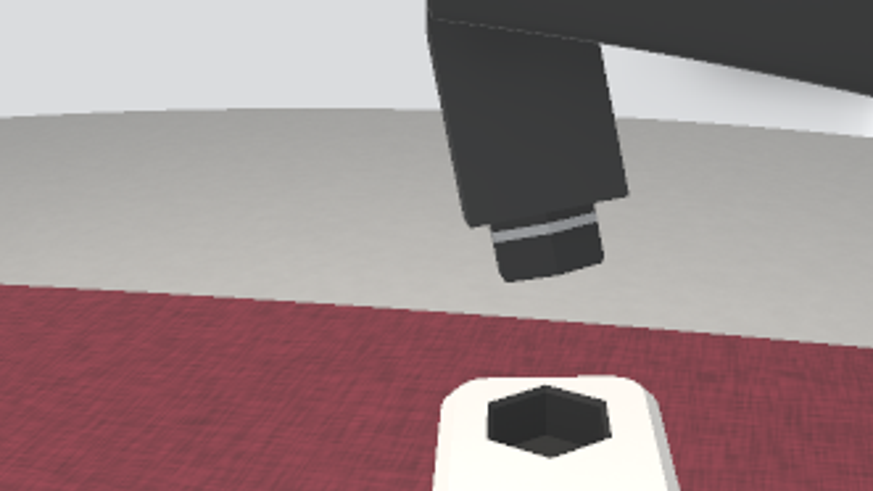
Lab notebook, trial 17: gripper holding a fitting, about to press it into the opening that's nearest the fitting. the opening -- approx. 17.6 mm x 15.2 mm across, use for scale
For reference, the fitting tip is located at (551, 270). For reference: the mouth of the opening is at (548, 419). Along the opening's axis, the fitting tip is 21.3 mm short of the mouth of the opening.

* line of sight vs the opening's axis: 58°
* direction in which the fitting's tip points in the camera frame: [0.19, 0.95, 0.24]
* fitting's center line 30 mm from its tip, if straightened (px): (553, 39)
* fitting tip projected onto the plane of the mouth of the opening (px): (550, 411)
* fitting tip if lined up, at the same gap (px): (549, 276)
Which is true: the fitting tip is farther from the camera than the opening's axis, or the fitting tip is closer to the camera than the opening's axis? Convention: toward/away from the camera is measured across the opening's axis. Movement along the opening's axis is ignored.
farther
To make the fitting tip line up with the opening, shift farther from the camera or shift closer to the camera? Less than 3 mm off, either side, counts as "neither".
neither
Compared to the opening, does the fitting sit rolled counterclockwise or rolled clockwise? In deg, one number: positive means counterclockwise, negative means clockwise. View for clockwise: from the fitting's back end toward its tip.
+6
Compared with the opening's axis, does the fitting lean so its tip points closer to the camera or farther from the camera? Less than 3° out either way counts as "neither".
closer
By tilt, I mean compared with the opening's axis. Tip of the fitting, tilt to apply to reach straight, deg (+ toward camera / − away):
-16°
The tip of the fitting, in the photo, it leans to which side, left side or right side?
right
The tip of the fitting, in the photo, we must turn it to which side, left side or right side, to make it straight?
left
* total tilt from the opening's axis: 20°
